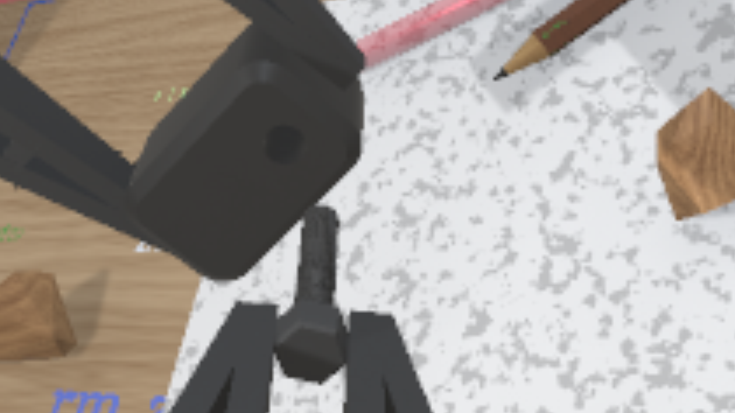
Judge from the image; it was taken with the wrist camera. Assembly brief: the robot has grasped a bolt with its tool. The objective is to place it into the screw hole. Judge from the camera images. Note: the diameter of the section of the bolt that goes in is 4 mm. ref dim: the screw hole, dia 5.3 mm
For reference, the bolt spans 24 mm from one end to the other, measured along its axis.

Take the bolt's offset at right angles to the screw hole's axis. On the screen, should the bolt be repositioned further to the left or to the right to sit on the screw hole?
It should be repositioned further to the left.
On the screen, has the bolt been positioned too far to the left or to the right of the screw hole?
It has been positioned too far to the right.
